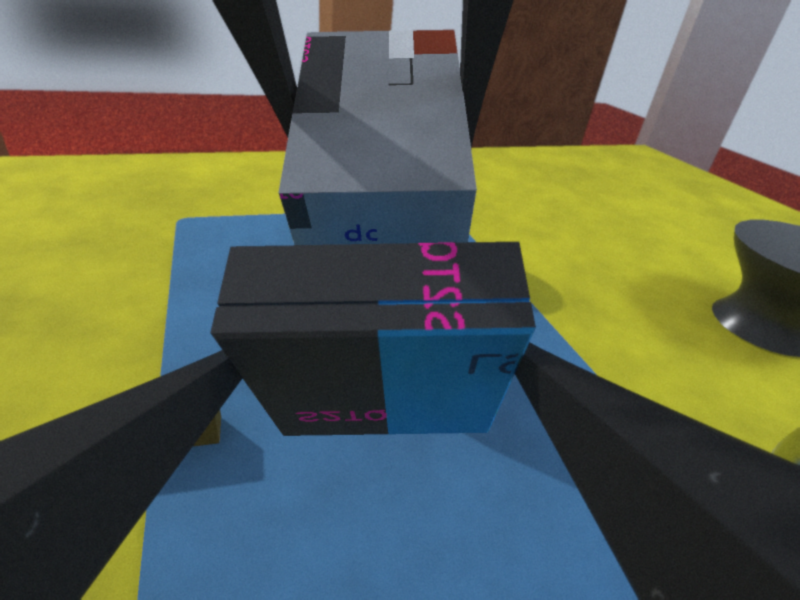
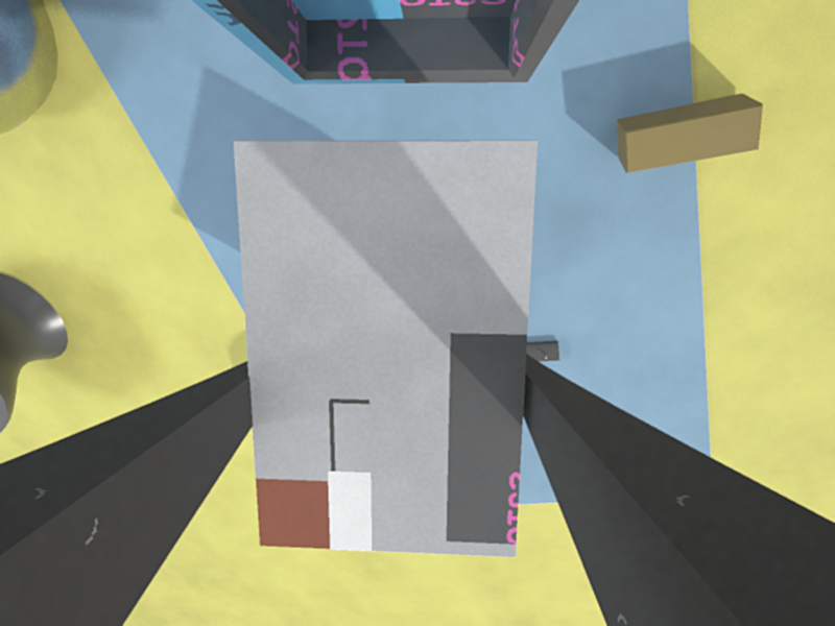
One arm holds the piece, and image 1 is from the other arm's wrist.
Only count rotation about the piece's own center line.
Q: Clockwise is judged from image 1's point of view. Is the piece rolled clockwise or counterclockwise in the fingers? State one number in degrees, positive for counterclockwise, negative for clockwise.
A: -3

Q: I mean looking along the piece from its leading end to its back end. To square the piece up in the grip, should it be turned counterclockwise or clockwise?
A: Counterclockwise
